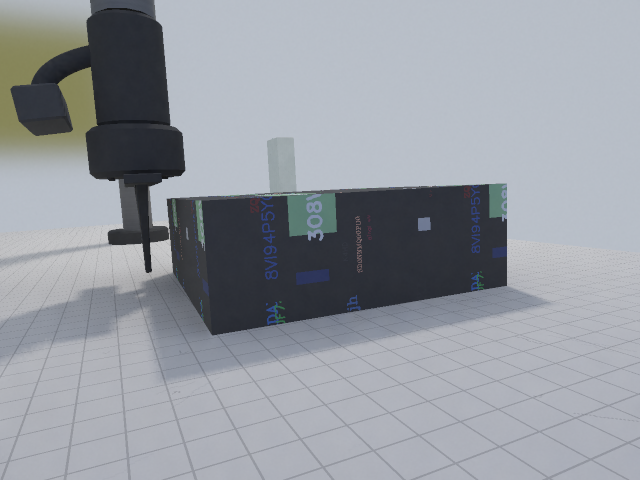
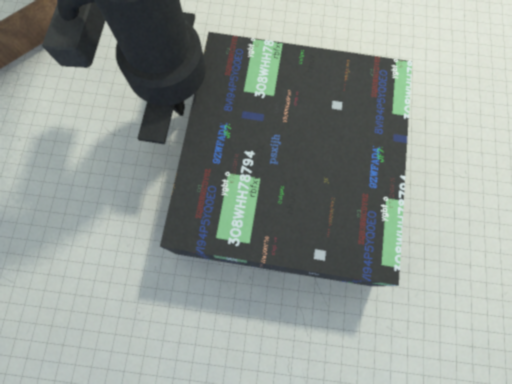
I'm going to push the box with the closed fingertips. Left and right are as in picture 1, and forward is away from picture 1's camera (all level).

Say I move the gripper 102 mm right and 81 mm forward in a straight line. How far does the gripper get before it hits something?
About 21 mm
